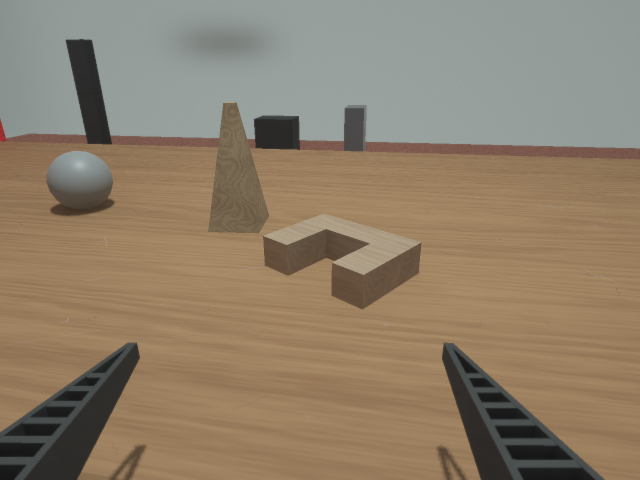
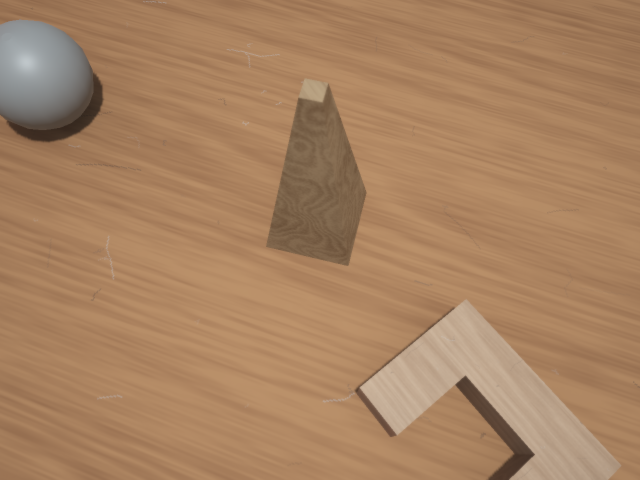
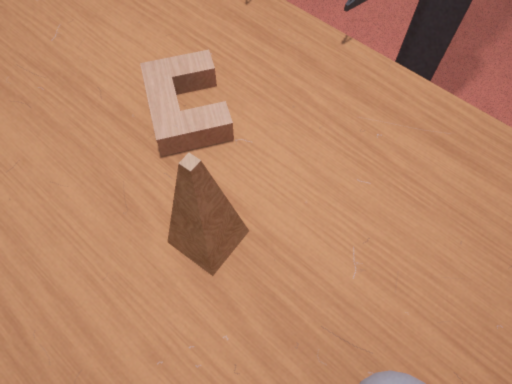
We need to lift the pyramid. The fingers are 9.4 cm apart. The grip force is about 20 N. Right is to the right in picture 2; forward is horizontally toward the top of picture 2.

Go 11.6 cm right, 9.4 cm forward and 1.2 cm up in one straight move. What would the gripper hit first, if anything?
Nothing
